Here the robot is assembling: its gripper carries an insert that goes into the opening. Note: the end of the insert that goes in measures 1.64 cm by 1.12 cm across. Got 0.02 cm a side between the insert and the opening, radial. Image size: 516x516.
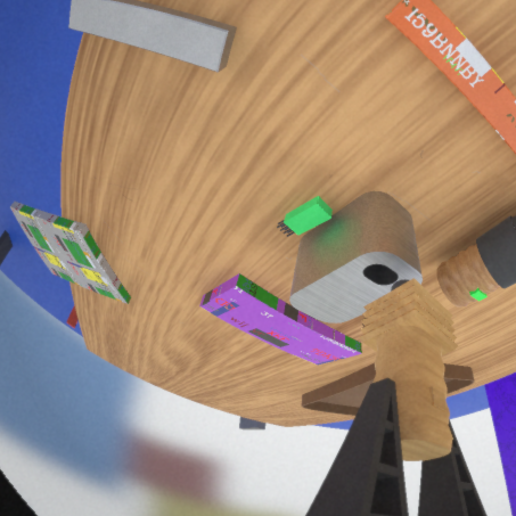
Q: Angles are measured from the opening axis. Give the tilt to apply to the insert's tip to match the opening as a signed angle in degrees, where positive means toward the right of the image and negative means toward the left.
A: -5°
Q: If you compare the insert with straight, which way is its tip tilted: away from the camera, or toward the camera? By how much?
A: Away from the camera, 15 degrees
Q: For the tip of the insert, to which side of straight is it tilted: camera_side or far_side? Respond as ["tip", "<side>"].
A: ["tip", "far_side"]
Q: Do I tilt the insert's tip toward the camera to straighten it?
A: Yes.
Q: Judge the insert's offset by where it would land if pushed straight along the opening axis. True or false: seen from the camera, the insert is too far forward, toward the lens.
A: False
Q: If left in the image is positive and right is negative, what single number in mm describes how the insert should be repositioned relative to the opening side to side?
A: +10.8 mm
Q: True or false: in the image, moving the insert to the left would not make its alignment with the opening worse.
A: True
